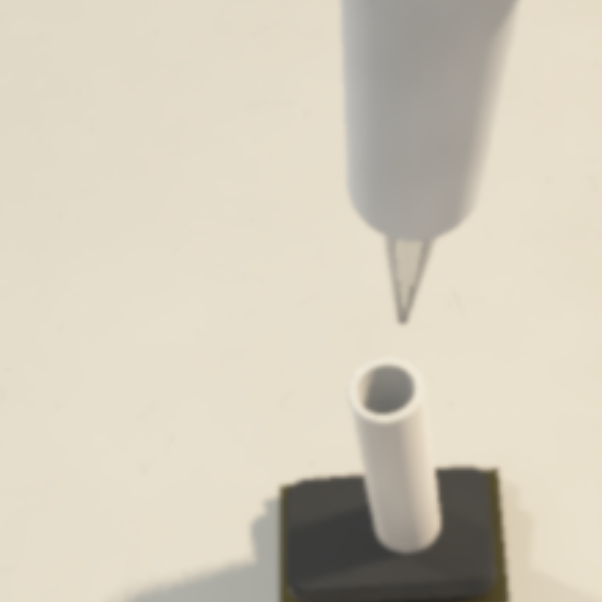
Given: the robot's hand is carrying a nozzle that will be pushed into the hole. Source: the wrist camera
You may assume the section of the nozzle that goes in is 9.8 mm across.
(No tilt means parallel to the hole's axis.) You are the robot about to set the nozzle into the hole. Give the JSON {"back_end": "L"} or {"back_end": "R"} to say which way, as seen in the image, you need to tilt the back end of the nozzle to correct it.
{"back_end": "L"}

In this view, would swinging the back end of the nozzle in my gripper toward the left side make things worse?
No

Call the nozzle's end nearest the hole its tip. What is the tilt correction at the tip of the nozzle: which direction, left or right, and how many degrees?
Right, 4°

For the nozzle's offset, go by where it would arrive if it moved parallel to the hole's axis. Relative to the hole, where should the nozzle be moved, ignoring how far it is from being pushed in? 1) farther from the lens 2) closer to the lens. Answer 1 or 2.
1

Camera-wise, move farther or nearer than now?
Farther

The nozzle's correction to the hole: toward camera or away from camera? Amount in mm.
Away from camera, 10.7 mm.

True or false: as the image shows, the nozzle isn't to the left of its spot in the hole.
True

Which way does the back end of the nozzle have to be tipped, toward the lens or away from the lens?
Away from the lens

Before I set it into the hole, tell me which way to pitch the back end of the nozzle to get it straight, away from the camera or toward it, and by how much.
Away from the camera by 18°
